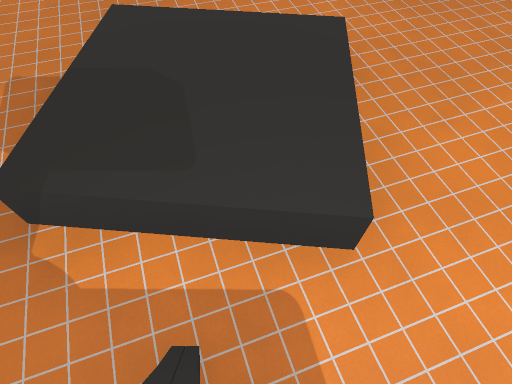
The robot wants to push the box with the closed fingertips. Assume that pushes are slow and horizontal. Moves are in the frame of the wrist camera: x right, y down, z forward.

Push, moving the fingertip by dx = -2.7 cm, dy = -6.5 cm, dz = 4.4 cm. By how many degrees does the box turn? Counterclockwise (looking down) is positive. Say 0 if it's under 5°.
-15

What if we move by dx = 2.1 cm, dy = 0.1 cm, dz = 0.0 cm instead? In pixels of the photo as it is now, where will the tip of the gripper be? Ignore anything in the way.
(256, 360)
